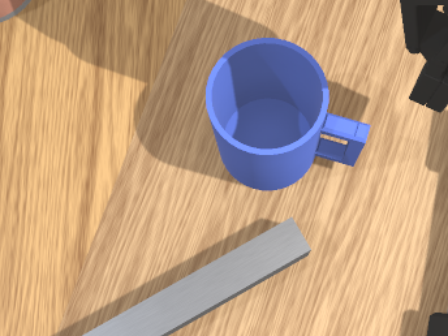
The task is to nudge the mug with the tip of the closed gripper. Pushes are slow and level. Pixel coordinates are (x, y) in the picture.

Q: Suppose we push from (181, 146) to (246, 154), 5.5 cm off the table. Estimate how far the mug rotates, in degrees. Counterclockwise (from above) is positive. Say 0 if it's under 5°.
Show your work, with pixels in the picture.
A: In the picture, it goes mostly right.
The center of mass is at (276, 127). Projected to the push's height, it's at (276, 116).
The push's line passes below the center of mass.
Pushing right, below the center of mass, turns it counterclockwise.
Answer: 24
